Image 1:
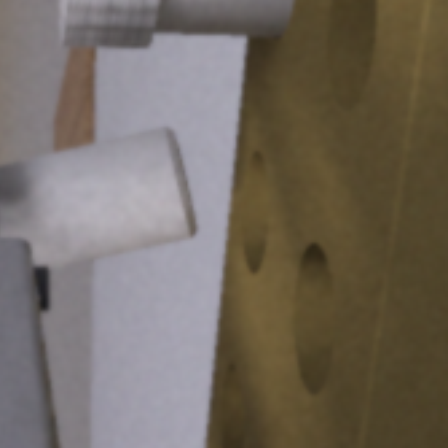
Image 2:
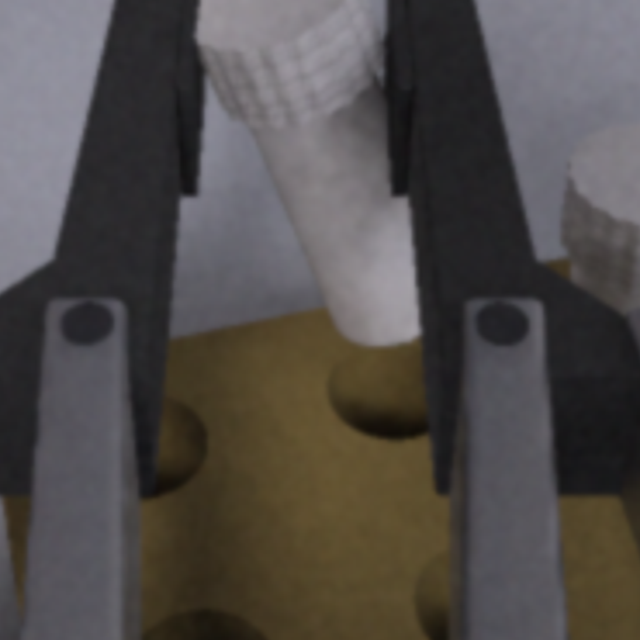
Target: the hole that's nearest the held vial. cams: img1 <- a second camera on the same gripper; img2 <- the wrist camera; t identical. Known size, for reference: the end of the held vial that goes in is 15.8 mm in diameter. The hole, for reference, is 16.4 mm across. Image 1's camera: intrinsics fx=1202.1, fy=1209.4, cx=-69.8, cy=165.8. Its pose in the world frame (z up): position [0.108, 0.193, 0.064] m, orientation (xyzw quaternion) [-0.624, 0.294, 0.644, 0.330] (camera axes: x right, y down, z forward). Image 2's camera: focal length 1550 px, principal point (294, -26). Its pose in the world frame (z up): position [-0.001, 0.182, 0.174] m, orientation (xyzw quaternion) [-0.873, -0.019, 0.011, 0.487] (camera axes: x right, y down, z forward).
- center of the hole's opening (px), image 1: (254, 212)
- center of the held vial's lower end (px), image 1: (185, 180)
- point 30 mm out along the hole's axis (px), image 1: (30, 204)
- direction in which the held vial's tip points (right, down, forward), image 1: [0.95, -0.23, -0.22]
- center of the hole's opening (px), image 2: (392, 389)
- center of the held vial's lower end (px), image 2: (394, 303)
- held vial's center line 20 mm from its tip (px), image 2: (347, 185)
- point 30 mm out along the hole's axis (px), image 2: (400, 202)
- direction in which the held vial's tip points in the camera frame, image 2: [0.31, 0.81, 0.50]
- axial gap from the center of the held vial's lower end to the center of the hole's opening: 8.5 mm
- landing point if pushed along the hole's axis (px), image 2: (392, 352)
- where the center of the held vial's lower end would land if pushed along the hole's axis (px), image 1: (247, 182)
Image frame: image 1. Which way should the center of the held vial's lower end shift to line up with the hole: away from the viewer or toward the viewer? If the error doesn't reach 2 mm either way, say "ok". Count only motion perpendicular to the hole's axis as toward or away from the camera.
toward
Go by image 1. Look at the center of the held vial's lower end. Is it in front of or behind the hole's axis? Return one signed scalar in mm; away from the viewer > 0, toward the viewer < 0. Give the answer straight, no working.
4.9
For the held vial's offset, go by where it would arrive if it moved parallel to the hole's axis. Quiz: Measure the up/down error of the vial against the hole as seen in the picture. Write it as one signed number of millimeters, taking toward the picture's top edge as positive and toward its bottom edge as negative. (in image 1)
+4.0 mm
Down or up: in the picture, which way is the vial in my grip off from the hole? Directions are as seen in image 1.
up
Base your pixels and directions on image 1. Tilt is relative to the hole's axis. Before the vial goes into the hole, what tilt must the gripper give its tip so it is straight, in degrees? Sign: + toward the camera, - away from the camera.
-11°
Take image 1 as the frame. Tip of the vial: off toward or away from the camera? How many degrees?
Toward, 11°
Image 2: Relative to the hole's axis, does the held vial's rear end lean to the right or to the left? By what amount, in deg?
left, 18°
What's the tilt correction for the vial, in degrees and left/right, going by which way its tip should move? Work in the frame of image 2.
18° left
